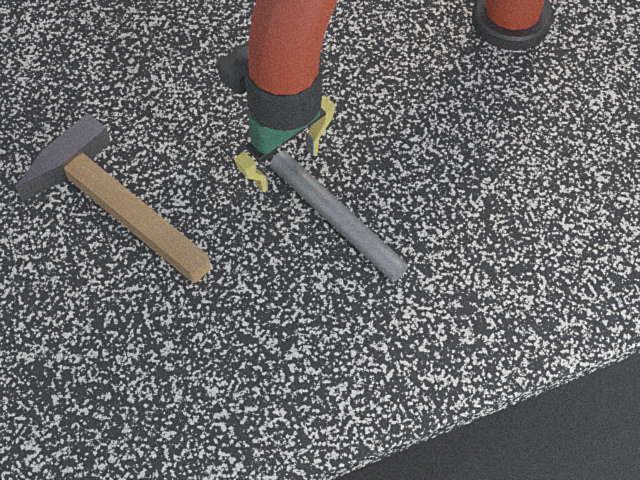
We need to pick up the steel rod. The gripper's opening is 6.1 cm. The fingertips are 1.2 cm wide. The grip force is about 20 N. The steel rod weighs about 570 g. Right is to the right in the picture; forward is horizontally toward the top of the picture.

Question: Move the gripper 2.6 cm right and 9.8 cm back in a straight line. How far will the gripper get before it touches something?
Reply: About 4.6 cm
